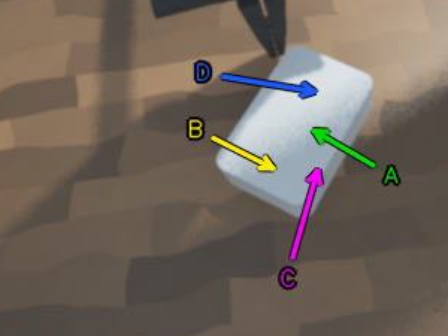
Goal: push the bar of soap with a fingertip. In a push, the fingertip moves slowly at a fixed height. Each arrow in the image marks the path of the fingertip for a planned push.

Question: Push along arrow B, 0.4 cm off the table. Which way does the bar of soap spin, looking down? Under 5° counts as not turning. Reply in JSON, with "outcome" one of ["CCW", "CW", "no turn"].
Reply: {"outcome": "CCW"}

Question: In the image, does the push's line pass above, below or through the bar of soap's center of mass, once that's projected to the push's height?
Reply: Below it

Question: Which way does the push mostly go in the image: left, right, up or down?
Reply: right

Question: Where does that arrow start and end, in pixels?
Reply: From [213, 137] to [272, 168]
